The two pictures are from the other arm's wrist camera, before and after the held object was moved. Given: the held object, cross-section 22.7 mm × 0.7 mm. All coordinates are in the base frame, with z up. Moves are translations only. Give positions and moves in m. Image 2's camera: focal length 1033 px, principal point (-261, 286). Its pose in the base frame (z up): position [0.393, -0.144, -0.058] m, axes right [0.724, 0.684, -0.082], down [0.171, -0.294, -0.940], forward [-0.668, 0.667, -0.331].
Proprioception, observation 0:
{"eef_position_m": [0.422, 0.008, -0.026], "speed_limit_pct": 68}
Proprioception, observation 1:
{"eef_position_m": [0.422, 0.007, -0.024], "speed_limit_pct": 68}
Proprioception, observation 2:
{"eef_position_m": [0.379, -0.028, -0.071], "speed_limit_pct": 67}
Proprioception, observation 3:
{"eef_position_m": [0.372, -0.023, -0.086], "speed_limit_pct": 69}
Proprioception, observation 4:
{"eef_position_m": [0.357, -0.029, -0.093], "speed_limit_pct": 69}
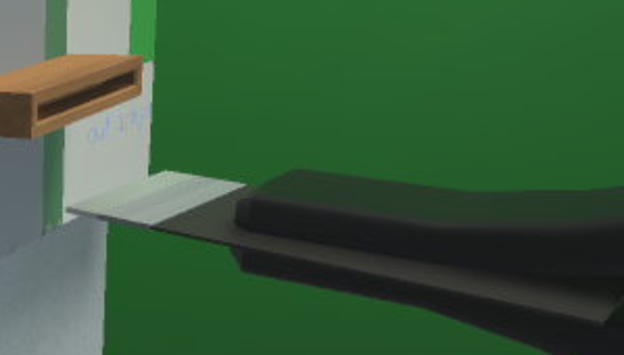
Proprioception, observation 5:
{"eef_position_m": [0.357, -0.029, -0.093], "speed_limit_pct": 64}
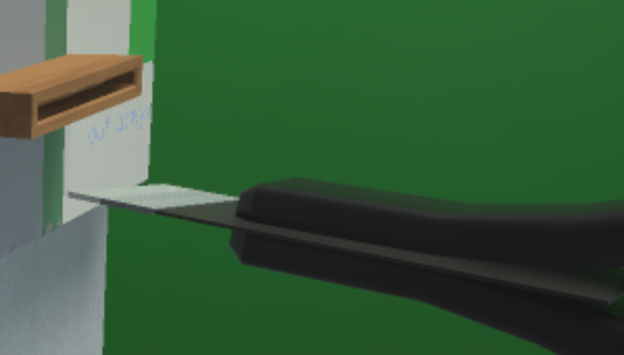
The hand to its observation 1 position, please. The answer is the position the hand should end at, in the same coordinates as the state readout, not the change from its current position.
[0.422, 0.007, -0.024]
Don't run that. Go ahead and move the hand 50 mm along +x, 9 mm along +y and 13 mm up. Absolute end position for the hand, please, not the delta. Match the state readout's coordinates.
[0.407, -0.020, -0.080]
